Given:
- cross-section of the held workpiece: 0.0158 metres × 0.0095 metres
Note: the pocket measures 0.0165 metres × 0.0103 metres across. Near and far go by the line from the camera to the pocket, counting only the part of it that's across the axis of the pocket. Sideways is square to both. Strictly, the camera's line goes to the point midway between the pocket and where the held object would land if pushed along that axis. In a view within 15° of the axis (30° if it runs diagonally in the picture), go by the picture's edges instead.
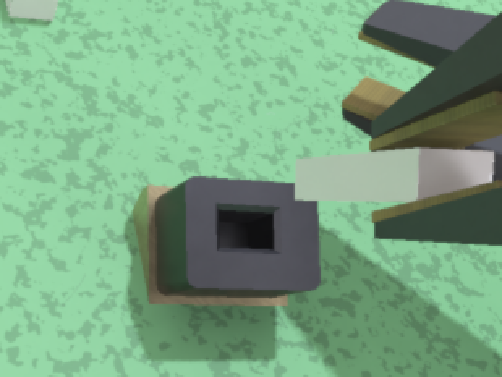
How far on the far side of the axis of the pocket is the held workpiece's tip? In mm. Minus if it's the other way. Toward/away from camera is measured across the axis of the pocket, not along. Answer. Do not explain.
6

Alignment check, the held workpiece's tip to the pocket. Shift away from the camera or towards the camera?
Towards

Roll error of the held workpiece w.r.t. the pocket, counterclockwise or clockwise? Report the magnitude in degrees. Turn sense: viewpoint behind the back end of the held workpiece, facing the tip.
2° counterclockwise

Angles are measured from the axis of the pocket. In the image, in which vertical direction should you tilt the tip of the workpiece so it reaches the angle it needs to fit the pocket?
Down

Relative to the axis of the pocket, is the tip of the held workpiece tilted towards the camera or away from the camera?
Away
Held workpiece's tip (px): (325, 180)
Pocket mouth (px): (249, 229)
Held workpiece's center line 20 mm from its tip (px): (370, 179)
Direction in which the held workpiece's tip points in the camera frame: [-0.29, -0.11, 0.95]
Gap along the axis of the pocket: 34 mm
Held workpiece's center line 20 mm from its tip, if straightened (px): (374, 159)
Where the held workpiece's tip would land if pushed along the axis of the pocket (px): (260, 207)
